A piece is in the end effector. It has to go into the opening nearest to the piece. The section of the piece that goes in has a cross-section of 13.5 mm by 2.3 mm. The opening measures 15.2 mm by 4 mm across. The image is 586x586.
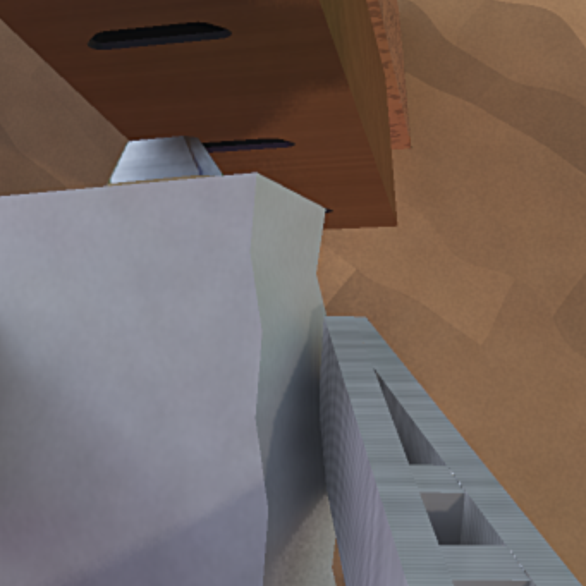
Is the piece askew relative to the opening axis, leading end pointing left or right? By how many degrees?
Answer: Left, 0.9°
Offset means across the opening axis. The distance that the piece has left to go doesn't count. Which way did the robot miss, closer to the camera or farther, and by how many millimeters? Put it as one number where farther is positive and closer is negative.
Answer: +1.6 mm
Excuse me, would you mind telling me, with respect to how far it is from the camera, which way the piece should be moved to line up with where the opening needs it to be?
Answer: Nearer the camera
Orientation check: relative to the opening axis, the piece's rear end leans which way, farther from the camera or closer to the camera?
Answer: Farther
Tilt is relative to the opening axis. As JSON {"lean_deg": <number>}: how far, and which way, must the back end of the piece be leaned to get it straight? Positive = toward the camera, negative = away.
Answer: {"lean_deg": 3.8}
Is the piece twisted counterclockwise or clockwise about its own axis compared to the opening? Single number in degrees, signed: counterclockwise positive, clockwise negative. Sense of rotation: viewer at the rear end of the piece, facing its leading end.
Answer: 9.1
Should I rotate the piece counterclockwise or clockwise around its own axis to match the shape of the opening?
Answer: Clockwise
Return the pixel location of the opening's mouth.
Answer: x=155, y=35
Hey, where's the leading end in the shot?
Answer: x=158, y=140
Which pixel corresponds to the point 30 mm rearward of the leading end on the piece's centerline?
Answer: x=159, y=448
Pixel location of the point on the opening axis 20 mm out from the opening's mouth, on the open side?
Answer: x=152, y=218
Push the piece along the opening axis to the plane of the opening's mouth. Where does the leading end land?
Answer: x=160, y=41
